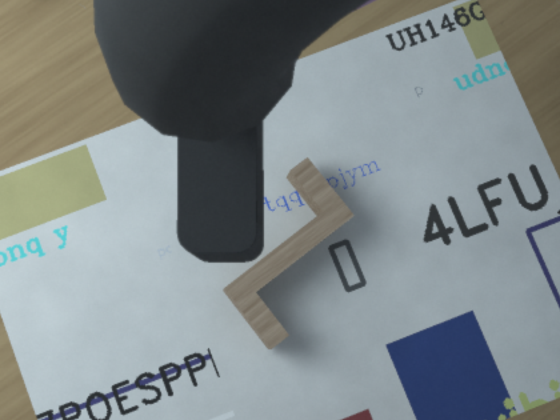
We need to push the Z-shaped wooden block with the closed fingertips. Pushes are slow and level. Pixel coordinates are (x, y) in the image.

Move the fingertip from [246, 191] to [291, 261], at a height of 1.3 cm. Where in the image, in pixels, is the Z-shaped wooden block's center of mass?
[287, 253]

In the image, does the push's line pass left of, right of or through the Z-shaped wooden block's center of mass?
Through it

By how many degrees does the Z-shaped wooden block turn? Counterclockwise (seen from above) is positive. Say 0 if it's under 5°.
0
